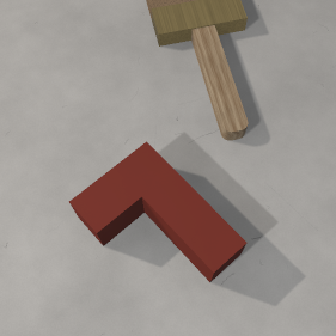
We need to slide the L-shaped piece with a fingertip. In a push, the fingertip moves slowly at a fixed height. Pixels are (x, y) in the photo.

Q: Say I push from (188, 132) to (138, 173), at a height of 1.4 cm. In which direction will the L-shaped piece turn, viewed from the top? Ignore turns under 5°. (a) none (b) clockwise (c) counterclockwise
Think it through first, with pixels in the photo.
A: In the photo, it goes mostly left.
The center of mass is at (158, 210).
The push's line passes above the center of mass.
Pushing left, above the center of mass, turns it counterclockwise.
Answer: c
